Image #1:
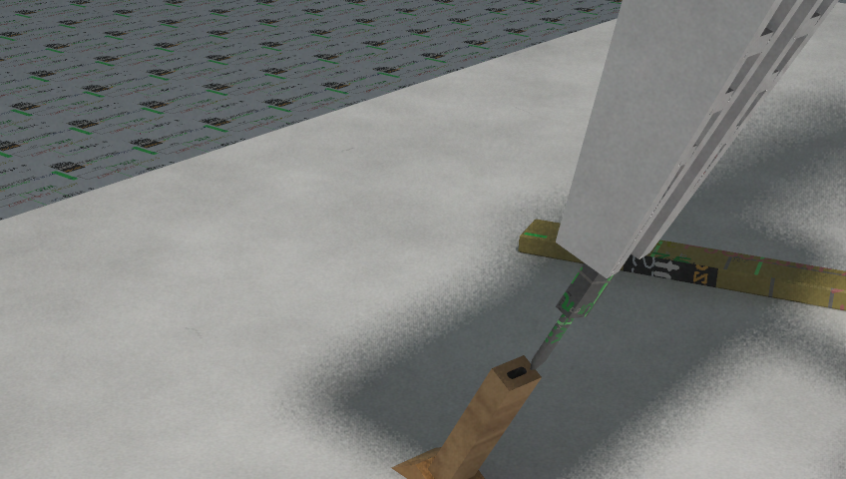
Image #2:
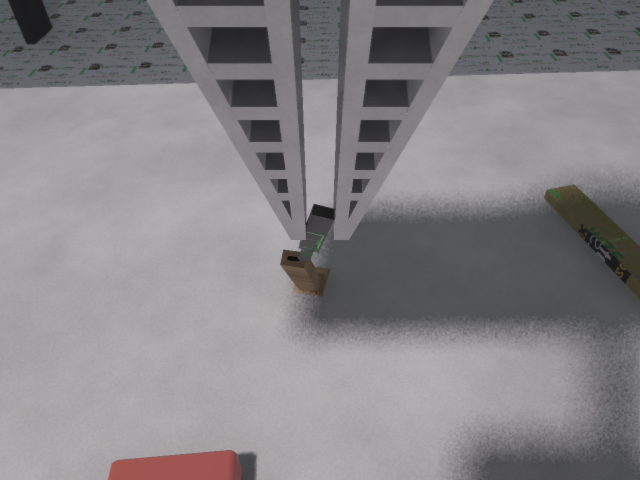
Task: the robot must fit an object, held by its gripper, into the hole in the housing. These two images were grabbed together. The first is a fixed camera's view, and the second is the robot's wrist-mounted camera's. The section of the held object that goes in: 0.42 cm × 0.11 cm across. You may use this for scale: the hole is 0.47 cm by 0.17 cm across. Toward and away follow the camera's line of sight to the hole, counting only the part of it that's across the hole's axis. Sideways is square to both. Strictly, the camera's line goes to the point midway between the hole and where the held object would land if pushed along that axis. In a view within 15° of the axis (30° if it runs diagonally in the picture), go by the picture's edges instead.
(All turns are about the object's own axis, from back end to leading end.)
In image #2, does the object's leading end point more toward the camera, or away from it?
away
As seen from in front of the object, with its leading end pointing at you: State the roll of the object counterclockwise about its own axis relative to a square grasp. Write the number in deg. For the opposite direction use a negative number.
10
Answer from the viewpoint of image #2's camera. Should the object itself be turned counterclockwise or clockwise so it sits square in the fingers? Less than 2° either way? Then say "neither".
counterclockwise
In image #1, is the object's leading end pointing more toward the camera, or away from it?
away
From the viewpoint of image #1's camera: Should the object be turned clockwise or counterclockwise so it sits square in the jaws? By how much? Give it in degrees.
counterclockwise, 10°
